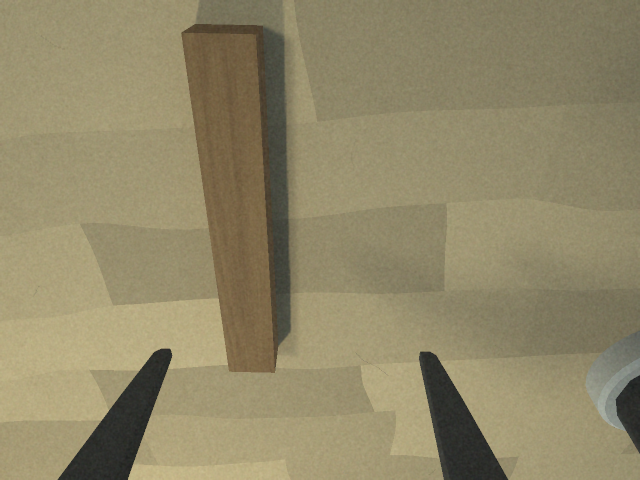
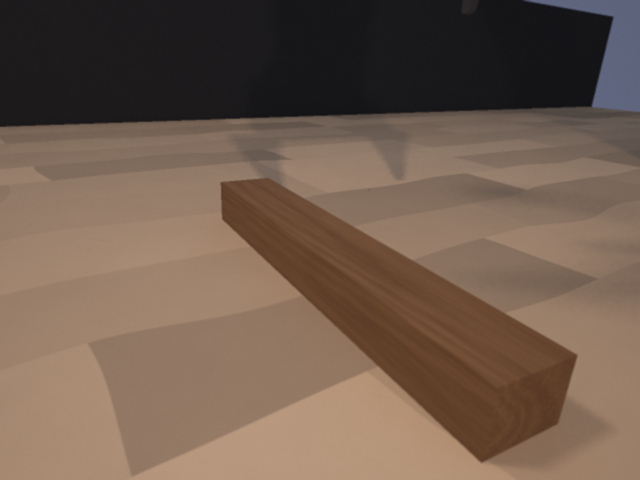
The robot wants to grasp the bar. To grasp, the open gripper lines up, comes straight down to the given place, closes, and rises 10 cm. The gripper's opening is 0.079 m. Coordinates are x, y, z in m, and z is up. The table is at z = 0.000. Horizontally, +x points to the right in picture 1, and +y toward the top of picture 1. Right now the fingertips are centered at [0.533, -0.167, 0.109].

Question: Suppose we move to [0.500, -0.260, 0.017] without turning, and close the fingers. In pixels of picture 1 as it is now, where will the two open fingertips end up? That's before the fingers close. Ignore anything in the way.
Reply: [190, 342] and [320, 343]

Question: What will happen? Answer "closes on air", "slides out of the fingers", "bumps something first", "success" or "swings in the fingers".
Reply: success

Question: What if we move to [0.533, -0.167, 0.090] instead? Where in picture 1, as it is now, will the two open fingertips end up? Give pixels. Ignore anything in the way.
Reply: [187, 310] and [410, 313]

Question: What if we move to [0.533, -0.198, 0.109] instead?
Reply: [187, 412] and [408, 415]

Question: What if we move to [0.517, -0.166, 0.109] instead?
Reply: [123, 350] and [370, 353]

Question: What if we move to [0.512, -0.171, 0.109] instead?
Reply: [109, 360] and [352, 362]
